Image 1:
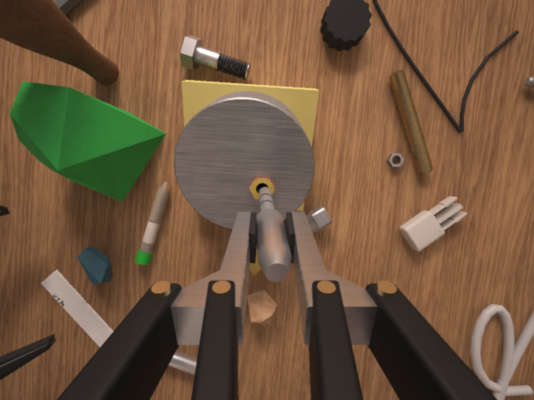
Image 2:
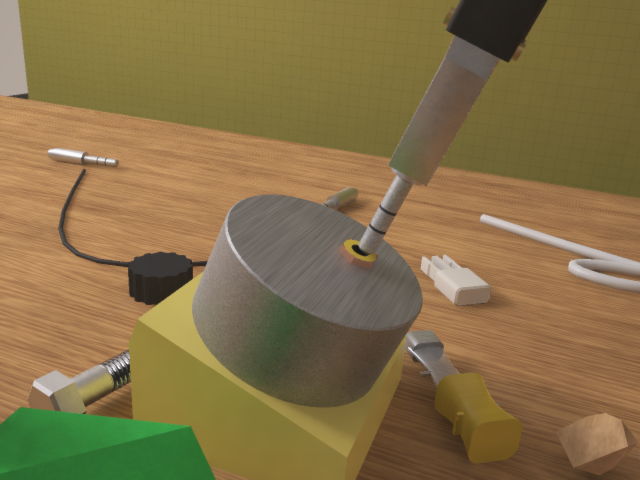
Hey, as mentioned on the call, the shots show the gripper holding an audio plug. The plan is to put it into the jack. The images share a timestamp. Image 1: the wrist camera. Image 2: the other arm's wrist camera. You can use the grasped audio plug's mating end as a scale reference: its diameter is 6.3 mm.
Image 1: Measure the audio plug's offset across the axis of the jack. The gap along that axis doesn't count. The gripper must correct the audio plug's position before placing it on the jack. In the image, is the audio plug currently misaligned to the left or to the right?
To the right
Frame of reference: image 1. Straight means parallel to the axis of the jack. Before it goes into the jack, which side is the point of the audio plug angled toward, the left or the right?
It's angled toward the left.
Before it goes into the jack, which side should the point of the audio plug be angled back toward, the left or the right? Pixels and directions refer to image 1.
It should be angled back toward the right.
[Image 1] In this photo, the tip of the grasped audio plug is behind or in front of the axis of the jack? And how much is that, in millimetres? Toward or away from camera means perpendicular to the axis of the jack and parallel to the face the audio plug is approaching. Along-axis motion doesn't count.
Behind, 2 mm
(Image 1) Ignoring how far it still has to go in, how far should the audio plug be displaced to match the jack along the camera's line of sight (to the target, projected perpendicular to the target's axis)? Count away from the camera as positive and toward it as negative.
-2 mm
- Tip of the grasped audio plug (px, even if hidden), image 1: (264, 191)
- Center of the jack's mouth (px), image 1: (262, 188)
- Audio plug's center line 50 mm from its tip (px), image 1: (273, 248)
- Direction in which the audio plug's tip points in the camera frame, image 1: [-0.07, -0.43, 0.90]
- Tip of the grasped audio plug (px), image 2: (365, 250)
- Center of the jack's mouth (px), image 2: (360, 250)
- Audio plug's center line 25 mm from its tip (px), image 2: (399, 189)
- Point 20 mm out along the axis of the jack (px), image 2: (386, 202)
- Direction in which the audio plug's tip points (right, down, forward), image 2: [-0.42, 0.82, 0.40]
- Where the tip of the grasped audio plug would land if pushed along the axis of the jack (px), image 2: (365, 251)
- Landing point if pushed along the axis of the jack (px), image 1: (264, 191)
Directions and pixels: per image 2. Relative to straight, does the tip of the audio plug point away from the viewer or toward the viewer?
toward
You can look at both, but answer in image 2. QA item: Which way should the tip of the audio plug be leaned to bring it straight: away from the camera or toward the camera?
The tip should be leaned 4° away from the camera.
